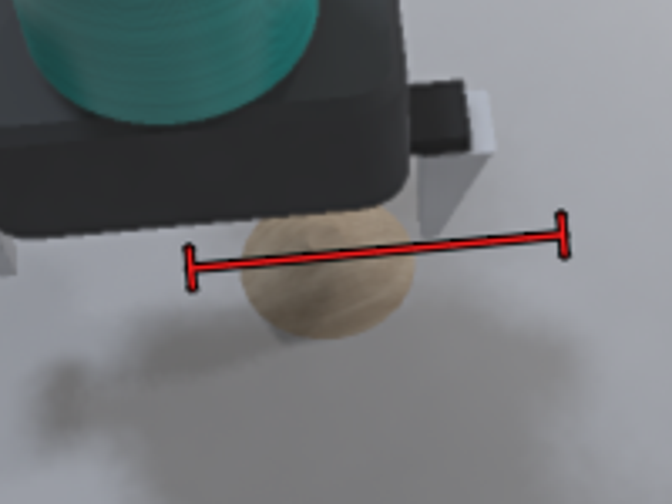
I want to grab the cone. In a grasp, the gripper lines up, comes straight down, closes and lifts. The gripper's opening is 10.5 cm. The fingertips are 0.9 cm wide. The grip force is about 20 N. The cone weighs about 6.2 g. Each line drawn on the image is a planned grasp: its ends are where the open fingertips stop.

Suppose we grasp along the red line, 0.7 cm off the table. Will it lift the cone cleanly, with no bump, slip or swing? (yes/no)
no
